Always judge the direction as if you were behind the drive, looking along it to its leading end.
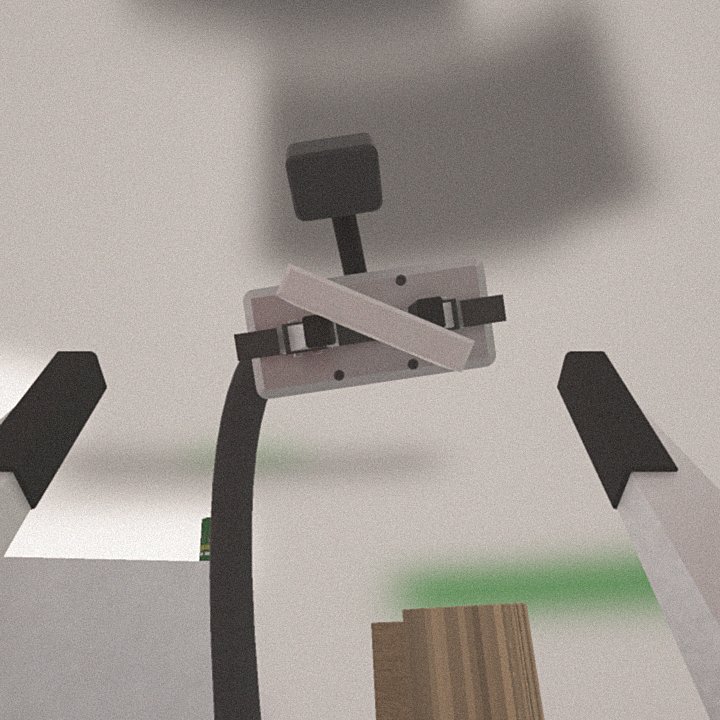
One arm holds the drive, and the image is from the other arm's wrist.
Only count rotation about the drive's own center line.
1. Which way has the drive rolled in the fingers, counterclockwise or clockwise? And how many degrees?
counterclockwise, 31 degrees
